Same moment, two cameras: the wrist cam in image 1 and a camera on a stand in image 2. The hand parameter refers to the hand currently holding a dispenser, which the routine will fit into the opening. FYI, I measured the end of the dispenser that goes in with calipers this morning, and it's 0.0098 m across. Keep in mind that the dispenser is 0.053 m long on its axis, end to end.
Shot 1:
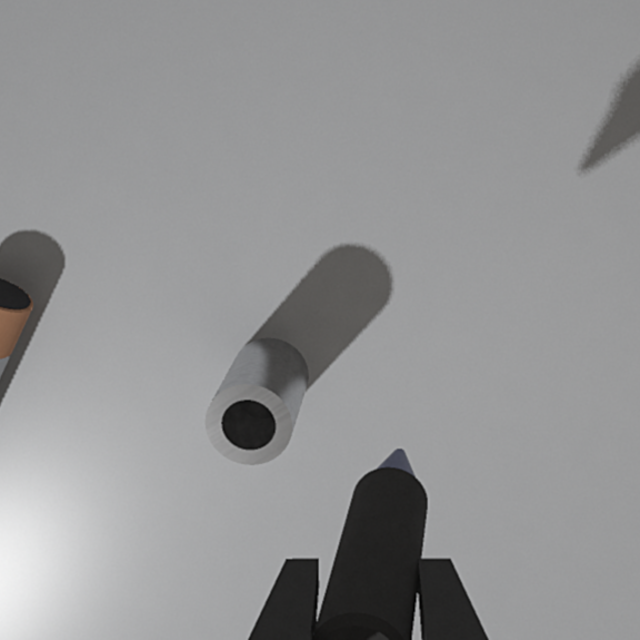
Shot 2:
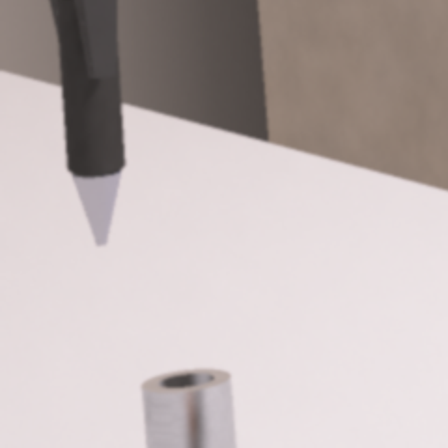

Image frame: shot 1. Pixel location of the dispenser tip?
[399, 453]

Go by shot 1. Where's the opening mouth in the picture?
[248, 425]

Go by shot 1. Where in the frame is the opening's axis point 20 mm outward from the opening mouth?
[228, 473]

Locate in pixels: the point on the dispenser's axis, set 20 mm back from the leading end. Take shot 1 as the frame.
[387, 514]

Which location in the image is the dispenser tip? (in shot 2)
[101, 244]

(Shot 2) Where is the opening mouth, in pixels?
[186, 380]

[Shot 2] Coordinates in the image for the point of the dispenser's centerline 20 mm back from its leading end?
[95, 148]

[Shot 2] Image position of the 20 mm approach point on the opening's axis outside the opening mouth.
[178, 280]

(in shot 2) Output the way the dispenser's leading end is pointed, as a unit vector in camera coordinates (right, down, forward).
[0.01, 0.99, 0.17]

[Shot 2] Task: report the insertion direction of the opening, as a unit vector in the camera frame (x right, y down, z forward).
[0.05, 0.99, 0.11]

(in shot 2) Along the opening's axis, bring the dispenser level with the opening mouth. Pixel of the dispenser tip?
[111, 356]

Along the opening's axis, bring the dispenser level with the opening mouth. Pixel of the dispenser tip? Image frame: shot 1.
[402, 399]

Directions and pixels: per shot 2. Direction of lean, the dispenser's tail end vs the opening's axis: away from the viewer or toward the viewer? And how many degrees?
4° toward

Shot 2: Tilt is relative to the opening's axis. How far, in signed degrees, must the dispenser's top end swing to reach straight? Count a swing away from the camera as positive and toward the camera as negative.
+4°

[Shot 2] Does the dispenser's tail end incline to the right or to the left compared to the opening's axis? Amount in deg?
1° right

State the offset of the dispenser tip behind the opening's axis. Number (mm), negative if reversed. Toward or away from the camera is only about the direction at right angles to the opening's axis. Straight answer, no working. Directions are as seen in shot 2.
+27.1
